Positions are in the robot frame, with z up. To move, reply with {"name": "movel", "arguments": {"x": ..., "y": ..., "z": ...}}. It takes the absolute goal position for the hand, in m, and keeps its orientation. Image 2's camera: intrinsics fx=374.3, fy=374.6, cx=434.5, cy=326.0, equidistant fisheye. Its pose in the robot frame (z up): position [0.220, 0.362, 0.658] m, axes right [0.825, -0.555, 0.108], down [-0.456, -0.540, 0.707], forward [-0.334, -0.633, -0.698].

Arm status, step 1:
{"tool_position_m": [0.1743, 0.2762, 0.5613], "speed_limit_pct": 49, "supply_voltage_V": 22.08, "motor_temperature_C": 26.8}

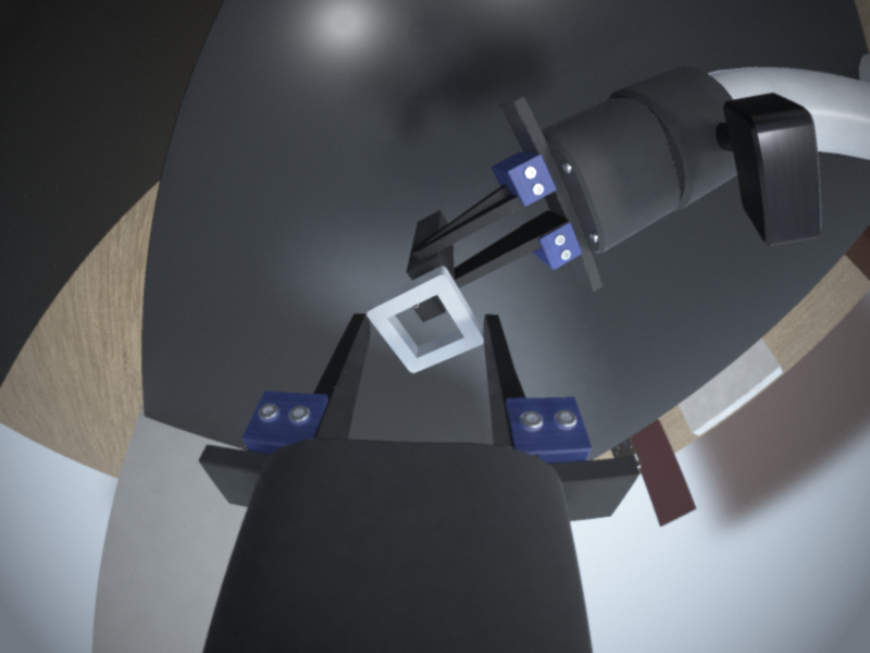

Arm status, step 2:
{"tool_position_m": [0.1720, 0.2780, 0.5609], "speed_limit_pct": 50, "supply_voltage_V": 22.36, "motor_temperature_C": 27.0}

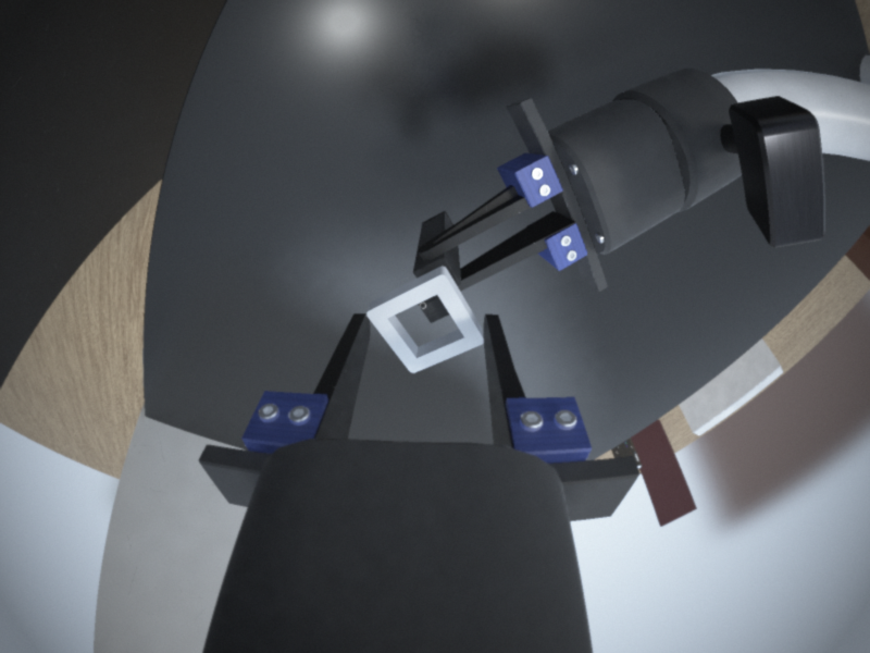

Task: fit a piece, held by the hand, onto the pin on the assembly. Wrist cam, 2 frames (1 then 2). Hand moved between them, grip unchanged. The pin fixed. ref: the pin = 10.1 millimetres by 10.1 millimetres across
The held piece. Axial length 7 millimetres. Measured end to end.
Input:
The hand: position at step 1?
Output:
[0.1743, 0.2762, 0.5613]
